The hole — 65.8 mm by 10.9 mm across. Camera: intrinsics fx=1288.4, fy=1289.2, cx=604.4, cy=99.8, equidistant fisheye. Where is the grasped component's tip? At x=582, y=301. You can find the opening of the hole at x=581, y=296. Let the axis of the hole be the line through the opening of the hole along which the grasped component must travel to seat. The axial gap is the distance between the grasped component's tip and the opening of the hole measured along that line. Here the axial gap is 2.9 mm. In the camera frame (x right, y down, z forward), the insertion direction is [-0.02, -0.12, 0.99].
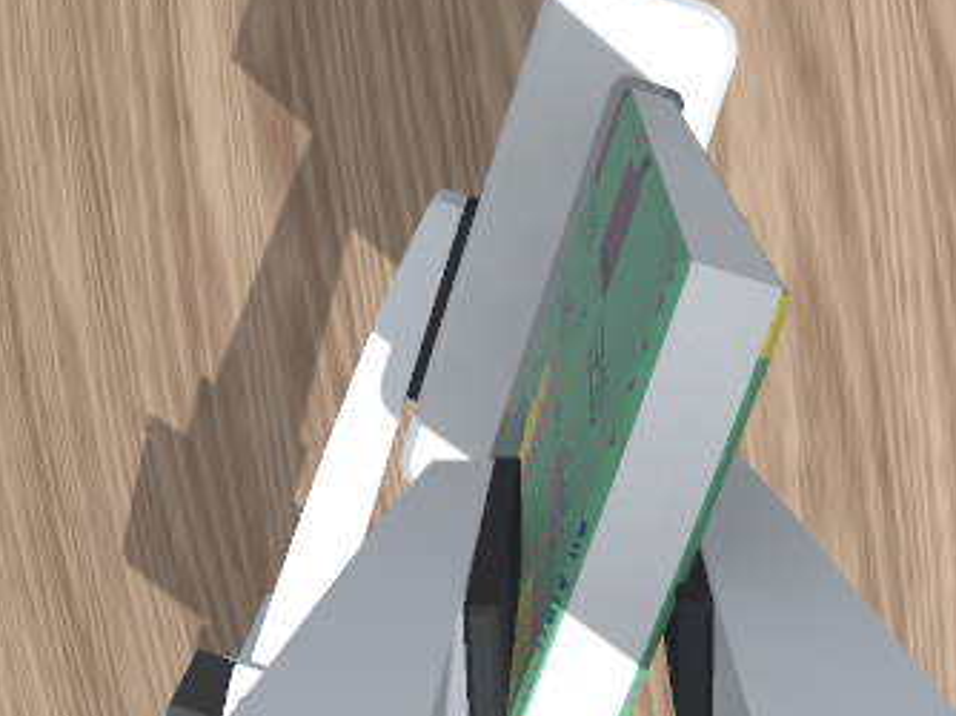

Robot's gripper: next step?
It's lined up and straight, so guide it straight in.

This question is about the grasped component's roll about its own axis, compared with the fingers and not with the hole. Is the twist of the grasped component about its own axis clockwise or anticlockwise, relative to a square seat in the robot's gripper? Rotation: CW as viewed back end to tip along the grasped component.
Clockwise

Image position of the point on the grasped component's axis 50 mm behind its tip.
x=583, y=429

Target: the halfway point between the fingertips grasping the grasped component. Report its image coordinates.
x=587, y=509

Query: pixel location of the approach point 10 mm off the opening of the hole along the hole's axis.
x=581, y=315

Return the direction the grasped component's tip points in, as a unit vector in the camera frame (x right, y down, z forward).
[-0.02, -0.12, 0.99]

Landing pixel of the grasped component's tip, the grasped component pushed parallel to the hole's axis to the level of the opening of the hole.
x=582, y=295

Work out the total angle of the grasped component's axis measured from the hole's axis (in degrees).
0°
